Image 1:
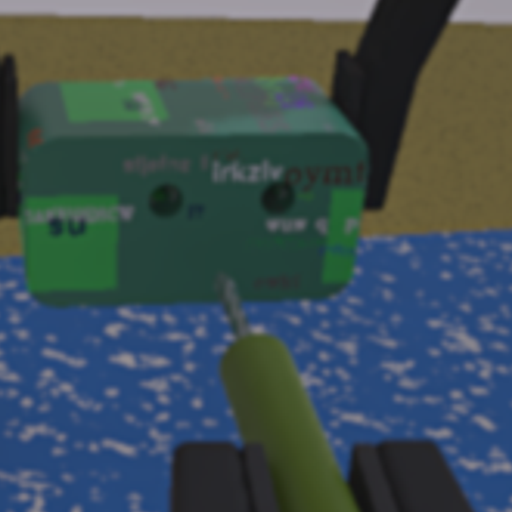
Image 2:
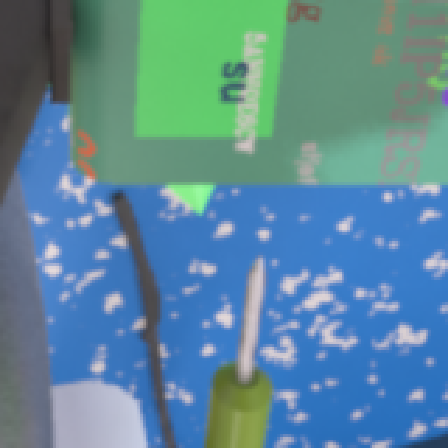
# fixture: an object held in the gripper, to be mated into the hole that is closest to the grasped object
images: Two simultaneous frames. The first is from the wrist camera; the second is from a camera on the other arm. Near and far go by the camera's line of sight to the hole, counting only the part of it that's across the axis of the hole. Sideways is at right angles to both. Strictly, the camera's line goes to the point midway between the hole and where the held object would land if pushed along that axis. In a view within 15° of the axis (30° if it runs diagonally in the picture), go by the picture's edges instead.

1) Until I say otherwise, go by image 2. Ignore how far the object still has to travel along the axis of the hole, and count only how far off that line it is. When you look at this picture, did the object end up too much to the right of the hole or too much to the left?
right

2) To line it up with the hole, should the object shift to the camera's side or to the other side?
the camera's side
